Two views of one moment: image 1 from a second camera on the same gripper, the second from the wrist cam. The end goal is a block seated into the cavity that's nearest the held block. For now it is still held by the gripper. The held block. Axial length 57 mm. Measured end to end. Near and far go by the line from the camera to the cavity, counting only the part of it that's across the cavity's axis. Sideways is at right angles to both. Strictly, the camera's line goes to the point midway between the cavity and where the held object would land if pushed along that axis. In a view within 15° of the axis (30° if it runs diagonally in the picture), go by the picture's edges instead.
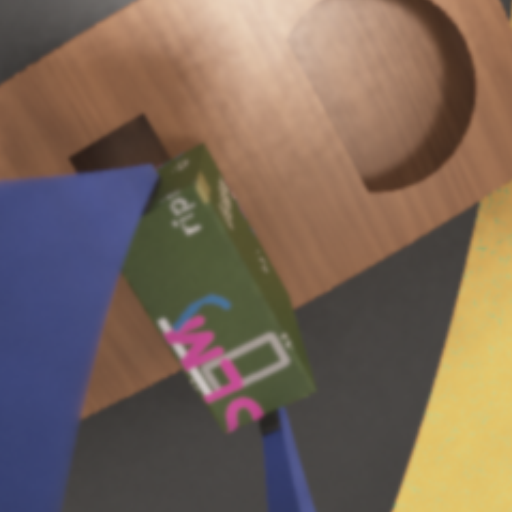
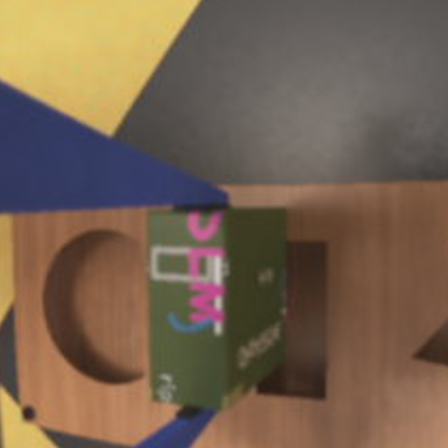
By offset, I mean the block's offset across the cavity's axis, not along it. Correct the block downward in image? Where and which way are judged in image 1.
No
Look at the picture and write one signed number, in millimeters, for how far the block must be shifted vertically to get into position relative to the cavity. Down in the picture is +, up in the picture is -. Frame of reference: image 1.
-6 mm
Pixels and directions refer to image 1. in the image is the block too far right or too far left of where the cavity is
too far right
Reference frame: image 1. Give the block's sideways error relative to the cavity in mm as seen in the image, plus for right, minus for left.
+16 mm
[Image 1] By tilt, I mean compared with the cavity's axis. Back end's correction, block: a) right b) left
a
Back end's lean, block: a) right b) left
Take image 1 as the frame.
b
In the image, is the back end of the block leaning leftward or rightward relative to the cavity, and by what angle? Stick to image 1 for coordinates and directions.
Leftward, 2°
